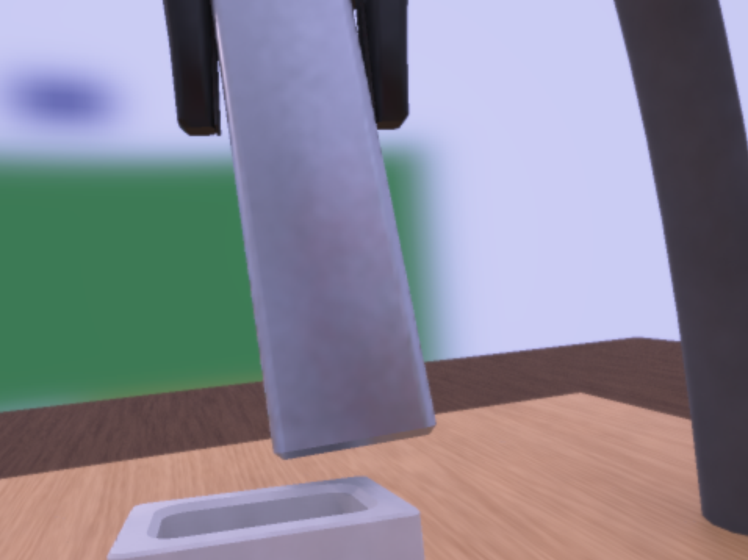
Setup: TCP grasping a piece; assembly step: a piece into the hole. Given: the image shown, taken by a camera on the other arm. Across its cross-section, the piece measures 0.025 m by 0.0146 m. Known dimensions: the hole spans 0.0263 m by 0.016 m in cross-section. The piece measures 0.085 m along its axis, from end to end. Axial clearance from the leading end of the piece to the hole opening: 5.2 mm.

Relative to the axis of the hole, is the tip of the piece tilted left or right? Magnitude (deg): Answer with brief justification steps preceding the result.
Tip at x=356, y=442
50 mm back along its center line: x=306, y=150
If it were straight, that would be at x=331, y=145
The difference has a component of 25.0 px left
At about 5.63 px/mm, that's 25.0 / 5.63 = 4.4 mm
Its tail end leans asin(4.4 / 50) = 5° that way, so its tip points right
=> 5 deg right

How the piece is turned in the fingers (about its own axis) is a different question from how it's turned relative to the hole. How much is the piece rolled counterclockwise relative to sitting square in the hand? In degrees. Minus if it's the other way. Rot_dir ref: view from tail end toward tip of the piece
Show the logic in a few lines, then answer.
Across its tip, its midline runs from x=285, y=454 to x=426, y=429
Square in the fingers, that would run from x=285, y=455 to x=424, y=428
So it's rolled about 8° clockwise
=> -8

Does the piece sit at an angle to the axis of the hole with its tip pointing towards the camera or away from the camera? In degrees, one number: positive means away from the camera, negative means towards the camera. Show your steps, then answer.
If it were straight, the piece would be seen about 82° from end-on
It's seen about 83° from end-on
Its tail end leans 83 - 82 = 1° away from the camera, so its tip points towards the camera
=> -1

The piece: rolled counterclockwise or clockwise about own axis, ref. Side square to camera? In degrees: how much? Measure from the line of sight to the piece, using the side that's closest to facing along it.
1 deg clockwise

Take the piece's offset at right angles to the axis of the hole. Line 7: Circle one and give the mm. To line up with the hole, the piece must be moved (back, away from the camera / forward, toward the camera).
Forward, toward the camera, 13.8 mm

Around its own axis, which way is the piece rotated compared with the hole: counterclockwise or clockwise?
clockwise

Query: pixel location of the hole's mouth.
x=263, y=507

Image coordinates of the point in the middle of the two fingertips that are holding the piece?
x=296, y=128

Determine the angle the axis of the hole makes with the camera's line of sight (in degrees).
78

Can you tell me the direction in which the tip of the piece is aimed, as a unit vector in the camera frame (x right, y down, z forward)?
[0.17, 0.96, -0.22]

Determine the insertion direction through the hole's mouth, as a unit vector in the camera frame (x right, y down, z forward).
[0.08, 0.97, -0.21]

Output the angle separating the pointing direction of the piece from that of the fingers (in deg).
5

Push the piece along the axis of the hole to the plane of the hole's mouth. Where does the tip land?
x=358, y=477
